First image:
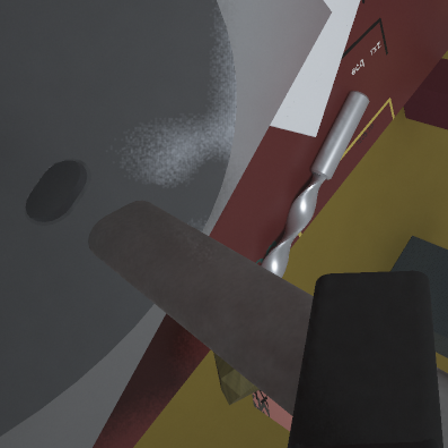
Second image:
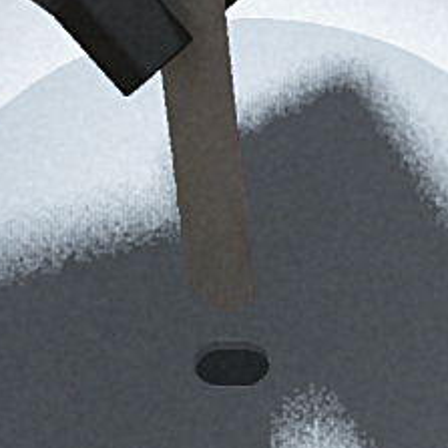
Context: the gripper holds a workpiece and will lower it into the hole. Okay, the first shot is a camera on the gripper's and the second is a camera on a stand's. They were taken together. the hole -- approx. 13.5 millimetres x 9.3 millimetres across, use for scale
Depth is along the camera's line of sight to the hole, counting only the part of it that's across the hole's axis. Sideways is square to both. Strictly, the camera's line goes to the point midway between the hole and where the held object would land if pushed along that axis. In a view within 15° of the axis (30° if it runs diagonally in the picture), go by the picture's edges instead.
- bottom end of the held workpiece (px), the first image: [124, 227]
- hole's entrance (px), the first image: [59, 191]
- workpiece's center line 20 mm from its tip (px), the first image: [179, 265]
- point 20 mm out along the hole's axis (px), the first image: [115, 224]
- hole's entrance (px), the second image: [231, 361]
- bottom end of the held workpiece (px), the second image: [221, 289]
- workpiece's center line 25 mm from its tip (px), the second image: [209, 185]
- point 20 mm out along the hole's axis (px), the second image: [222, 299]
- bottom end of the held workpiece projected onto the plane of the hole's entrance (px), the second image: [232, 360]
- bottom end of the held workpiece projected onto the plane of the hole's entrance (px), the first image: [58, 190]
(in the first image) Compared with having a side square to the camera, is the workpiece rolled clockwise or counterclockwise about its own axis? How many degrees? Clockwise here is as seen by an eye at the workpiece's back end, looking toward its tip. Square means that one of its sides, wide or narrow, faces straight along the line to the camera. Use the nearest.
clockwise, 25 degrees
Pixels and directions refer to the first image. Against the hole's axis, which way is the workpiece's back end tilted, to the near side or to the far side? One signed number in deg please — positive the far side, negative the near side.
-10
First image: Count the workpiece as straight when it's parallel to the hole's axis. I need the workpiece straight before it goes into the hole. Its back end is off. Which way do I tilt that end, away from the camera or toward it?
Away from the camera.
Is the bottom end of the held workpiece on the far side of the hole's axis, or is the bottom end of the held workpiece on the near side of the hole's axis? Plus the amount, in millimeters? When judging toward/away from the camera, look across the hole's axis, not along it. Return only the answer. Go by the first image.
near side, 0.4 mm
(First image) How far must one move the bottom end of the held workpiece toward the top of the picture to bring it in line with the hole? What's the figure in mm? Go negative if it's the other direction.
-0.1
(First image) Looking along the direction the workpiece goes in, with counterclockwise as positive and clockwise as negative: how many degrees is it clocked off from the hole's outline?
-37°
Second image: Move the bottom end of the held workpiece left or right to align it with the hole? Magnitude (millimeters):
left, 0.2 mm
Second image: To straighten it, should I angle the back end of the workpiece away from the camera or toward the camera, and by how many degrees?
Toward the camera, 10 degrees
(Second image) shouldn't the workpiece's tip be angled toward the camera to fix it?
no
